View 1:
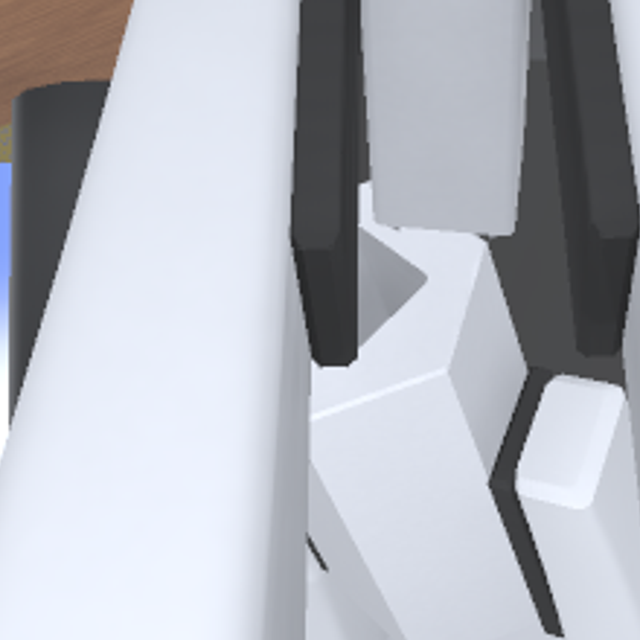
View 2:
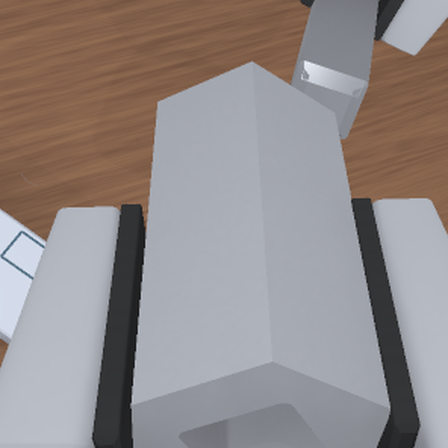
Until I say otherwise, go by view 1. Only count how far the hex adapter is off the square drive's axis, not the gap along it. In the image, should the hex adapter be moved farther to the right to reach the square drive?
Yes
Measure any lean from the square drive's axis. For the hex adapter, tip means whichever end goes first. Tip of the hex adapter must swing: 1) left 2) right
2
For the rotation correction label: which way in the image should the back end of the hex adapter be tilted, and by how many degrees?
Left, 12°
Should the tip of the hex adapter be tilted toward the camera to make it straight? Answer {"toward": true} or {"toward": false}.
{"toward": true}
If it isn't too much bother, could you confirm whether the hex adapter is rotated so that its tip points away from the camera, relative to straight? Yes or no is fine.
Yes
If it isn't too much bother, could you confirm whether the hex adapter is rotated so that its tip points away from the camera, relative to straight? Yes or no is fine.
Yes
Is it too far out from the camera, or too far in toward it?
Too far out from the camera, 1.7 mm.
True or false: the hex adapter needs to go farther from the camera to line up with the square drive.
False
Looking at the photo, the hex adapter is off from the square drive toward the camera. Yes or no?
No
